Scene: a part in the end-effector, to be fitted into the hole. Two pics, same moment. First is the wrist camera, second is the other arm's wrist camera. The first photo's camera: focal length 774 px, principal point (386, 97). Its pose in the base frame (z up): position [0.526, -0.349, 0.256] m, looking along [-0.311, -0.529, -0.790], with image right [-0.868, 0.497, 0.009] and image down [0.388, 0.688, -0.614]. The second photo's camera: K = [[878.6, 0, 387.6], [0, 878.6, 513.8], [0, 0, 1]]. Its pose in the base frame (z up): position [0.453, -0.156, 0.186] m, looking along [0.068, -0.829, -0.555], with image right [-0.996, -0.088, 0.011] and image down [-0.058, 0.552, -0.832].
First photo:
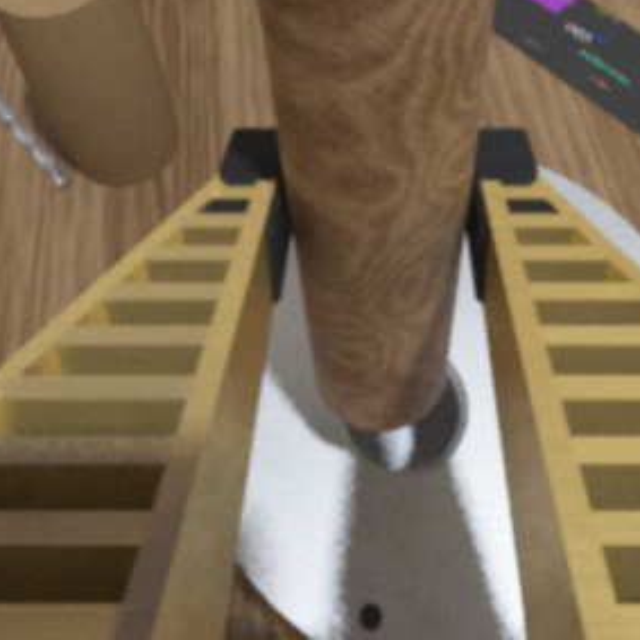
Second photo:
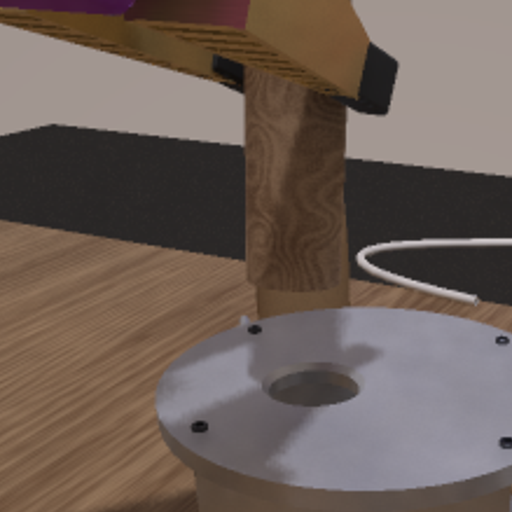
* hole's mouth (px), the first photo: (402, 405)
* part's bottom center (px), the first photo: (380, 364)
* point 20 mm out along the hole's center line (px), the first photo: (404, 376)
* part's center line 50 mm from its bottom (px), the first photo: (378, 215)
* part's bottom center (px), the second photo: (293, 279)
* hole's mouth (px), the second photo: (313, 383)
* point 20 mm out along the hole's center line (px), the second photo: (311, 318)
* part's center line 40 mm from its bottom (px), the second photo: (295, 124)
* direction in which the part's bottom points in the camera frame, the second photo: [-0.07, 0.88, 0.47]
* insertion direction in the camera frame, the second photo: [-0.01, 0.83, 0.55]
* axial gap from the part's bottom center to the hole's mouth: 30.6 mm
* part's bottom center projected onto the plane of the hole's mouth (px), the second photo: (298, 380)
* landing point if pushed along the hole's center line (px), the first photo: (380, 410)
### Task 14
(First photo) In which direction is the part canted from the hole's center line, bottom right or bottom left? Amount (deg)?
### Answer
right, 1 degree
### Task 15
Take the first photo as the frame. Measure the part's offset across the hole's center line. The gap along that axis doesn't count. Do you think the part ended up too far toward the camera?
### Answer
Yes
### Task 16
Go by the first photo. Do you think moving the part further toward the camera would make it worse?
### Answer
Yes
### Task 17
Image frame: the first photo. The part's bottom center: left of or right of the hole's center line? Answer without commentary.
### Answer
left
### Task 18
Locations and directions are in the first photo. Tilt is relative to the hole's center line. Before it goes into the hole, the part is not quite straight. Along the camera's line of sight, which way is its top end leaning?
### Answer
Away from the camera
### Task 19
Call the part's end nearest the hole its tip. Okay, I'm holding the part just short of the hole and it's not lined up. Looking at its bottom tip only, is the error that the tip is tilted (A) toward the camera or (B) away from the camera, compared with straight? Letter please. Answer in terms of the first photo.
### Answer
A
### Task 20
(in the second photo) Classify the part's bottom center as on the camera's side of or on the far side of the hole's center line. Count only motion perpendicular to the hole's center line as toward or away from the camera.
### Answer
far side
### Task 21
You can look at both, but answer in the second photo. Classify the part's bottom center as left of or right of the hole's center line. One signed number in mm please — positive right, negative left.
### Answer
-4.5
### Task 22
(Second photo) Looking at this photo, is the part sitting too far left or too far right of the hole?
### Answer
It's sitting too far left.
